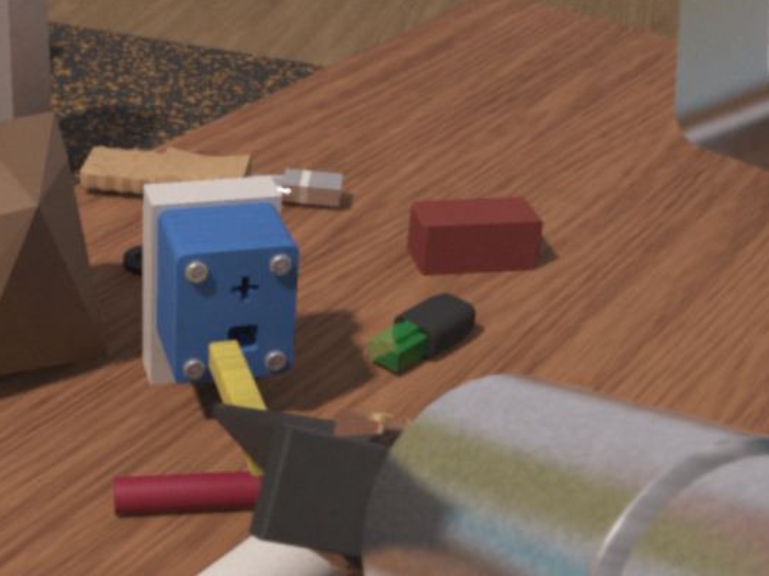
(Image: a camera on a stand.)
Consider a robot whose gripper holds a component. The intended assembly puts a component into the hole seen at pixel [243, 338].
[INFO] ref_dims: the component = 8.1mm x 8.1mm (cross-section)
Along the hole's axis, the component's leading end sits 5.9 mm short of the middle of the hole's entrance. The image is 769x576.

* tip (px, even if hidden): (223, 353)
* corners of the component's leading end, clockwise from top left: (210, 343), (236, 340), (235, 363), (210, 366)
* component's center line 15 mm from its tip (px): (235, 382)
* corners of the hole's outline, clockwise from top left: (228, 326), (258, 323), (257, 350), (227, 353)
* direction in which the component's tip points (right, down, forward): [-0.26, -0.46, 0.85]
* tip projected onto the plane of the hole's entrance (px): (218, 342)

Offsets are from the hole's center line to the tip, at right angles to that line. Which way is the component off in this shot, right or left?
It's off to the left.

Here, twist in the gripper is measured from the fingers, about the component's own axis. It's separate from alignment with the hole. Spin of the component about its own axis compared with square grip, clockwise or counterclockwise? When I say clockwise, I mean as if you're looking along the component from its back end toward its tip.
counterclockwise

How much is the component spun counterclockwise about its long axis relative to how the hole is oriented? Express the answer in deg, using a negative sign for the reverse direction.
1.1

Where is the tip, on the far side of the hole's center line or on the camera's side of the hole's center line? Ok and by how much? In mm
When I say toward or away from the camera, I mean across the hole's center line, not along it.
2 mm to the camera's side

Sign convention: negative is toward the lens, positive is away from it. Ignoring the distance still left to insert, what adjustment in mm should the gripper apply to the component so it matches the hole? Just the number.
2
